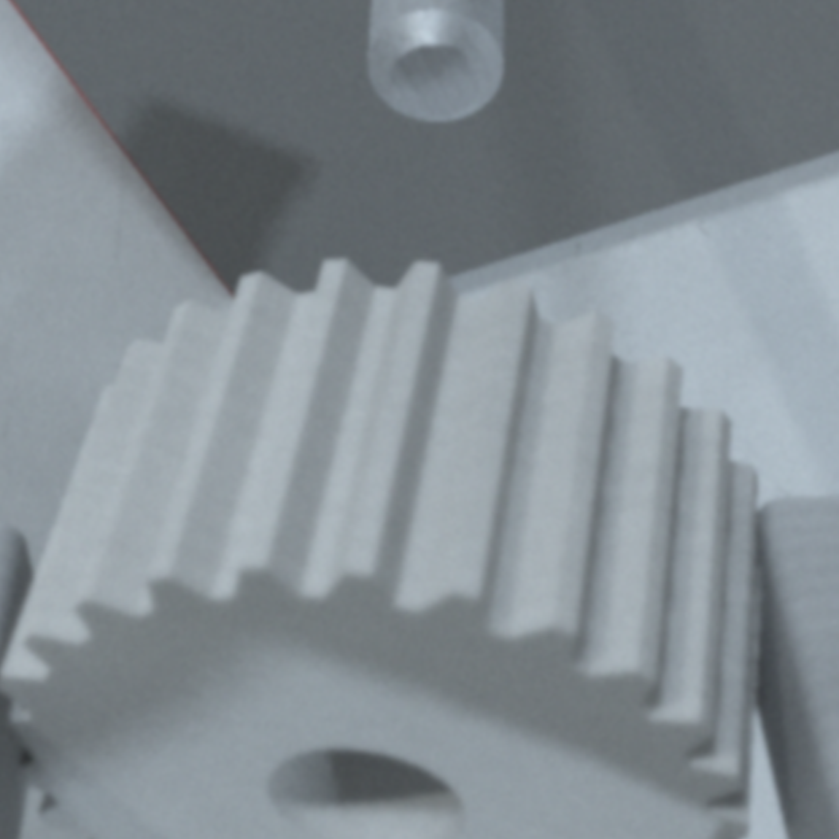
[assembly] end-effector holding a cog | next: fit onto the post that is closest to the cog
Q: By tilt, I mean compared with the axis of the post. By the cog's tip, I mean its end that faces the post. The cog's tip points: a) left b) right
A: b
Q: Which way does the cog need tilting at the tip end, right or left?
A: Left
